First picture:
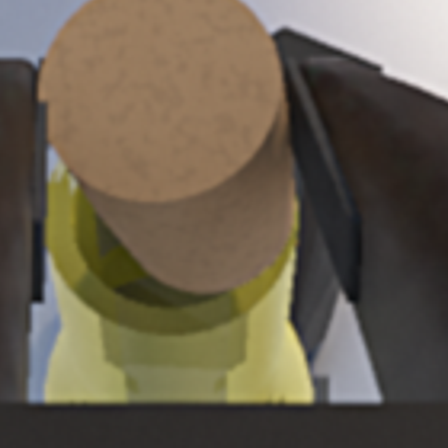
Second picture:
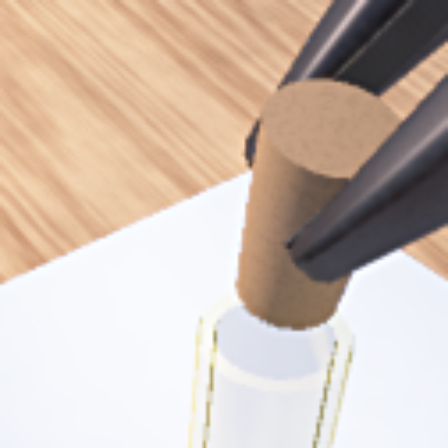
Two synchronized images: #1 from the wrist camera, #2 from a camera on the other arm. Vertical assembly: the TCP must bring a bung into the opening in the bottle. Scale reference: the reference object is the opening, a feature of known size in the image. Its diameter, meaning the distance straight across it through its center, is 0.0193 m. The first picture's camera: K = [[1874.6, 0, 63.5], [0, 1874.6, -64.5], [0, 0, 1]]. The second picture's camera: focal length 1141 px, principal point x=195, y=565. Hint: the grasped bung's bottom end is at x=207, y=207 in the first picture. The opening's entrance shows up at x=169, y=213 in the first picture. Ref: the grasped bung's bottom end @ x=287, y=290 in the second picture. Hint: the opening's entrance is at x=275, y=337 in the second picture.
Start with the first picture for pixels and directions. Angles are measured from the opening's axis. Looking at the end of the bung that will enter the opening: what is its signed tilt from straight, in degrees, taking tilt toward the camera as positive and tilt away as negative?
-3.3°

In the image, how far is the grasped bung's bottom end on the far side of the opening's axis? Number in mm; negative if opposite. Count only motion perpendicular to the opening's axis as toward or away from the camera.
-2.0

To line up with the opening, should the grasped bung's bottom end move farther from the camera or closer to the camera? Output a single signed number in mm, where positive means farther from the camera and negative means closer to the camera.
+2.0

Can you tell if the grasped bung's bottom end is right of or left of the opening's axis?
Right

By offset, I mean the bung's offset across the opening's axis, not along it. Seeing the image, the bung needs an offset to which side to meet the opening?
The left

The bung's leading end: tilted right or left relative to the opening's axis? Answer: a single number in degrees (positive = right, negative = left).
+7.8

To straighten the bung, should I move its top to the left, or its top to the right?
Top to the right

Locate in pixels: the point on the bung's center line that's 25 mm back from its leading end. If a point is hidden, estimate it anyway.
x=166, y=106

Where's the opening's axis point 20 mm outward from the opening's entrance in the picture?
x=166, y=124

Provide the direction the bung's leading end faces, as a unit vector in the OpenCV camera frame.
[0.20, 0.45, 0.87]

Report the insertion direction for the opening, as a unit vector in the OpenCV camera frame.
[0.06, 0.51, 0.86]

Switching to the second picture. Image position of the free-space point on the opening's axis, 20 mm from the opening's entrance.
x=291, y=227

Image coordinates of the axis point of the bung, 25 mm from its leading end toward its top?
x=326, y=156

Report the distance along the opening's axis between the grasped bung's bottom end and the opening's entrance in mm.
6.1 mm

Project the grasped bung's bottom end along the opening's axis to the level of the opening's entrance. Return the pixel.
x=282, y=321

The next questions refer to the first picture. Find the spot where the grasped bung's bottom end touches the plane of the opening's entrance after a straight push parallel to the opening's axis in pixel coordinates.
x=207, y=232

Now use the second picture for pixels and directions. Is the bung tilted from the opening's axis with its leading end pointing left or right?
Left

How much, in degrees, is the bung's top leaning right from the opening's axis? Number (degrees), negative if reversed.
+5.6

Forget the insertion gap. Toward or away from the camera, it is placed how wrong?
Too far away from the camera

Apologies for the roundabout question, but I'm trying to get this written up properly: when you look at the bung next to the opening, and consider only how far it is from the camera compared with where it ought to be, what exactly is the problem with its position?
It's too far from the camera
